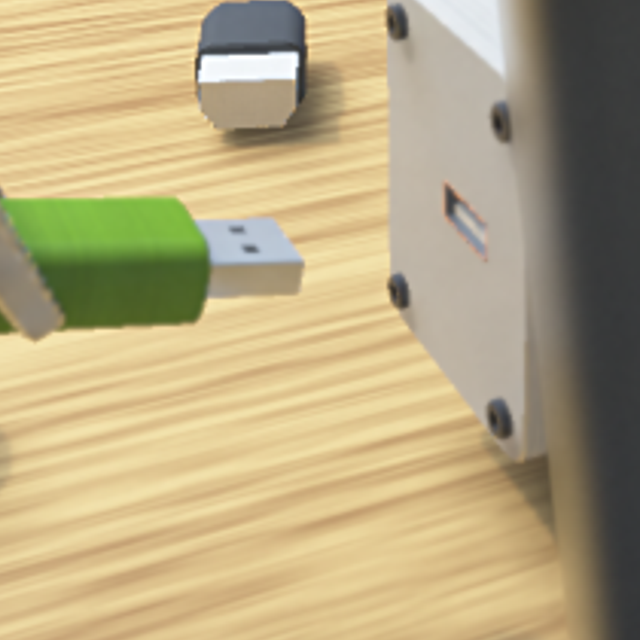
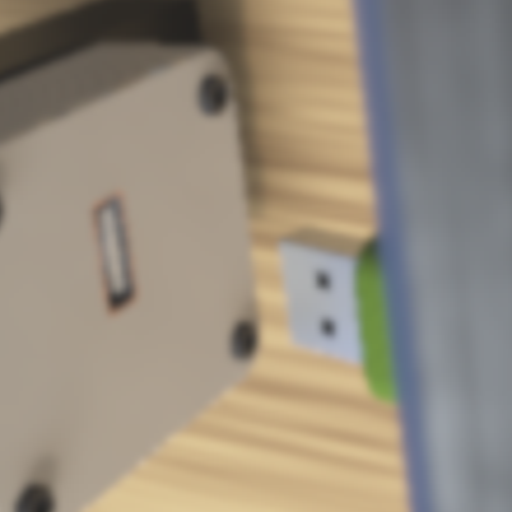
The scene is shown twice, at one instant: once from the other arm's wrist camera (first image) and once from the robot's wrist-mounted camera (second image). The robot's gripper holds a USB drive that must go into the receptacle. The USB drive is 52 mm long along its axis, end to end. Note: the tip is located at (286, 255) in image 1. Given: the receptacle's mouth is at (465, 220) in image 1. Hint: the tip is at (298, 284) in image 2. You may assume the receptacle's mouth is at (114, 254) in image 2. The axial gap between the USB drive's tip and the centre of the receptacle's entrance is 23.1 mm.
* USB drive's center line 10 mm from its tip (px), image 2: (373, 304)
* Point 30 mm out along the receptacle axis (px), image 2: (360, 280)
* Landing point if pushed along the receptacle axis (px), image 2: (111, 263)
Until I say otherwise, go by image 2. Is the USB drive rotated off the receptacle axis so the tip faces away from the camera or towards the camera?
Away
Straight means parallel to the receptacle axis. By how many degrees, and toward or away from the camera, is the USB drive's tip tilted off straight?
11.1 degrees, away from the camera.
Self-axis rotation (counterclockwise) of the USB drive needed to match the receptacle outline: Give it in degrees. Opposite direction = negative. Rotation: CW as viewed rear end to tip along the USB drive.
-2.4
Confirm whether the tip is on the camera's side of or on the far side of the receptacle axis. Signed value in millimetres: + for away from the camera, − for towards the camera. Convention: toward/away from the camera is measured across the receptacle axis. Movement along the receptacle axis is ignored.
-0.4
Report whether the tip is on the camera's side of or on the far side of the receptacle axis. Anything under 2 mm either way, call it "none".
none
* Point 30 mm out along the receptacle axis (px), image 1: (232, 279)
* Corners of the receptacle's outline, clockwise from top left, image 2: (92, 208), (120, 193), (135, 297), (109, 315)
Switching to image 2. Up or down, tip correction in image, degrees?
Down 6.7°
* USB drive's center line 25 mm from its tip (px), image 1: (72, 262)
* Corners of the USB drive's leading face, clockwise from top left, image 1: (274, 217), (306, 260), (299, 296), (267, 251)
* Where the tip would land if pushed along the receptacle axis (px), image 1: (462, 211)
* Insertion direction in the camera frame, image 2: [-0.93, -0.07, 0.36]
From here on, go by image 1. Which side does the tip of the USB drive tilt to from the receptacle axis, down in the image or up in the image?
Down
